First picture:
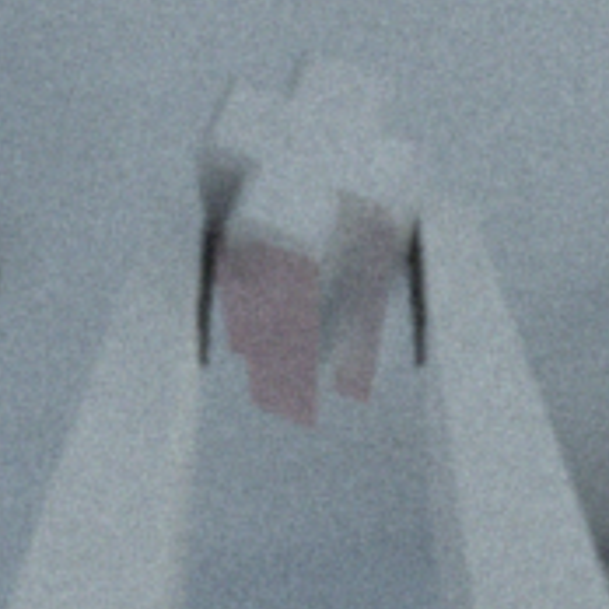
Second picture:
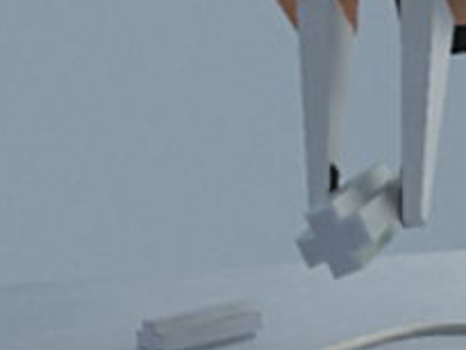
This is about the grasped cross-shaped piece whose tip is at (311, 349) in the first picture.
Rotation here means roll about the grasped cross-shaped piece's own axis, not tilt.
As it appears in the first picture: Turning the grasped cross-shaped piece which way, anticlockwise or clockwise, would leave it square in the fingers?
Anticlockwise
